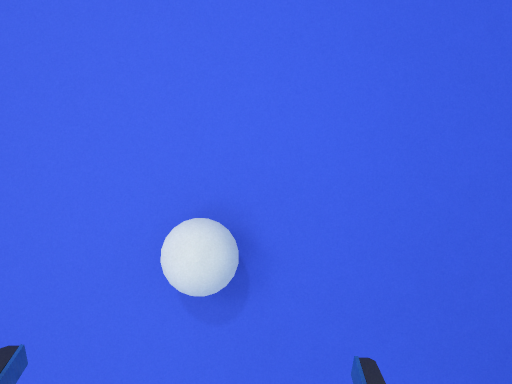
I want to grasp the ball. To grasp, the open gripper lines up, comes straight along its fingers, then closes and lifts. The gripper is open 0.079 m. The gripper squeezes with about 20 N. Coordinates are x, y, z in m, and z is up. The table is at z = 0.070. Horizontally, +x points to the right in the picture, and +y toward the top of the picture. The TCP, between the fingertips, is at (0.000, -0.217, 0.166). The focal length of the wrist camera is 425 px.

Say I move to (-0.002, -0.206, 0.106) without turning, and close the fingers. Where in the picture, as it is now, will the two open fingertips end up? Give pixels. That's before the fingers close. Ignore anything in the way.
(99, 281) and (303, 289)

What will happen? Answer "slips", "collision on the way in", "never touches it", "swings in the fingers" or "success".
never touches it

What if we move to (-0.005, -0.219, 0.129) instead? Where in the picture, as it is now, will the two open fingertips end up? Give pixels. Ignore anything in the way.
(65, 329) and (305, 338)

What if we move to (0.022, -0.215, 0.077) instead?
(175, 296) and (348, 303)
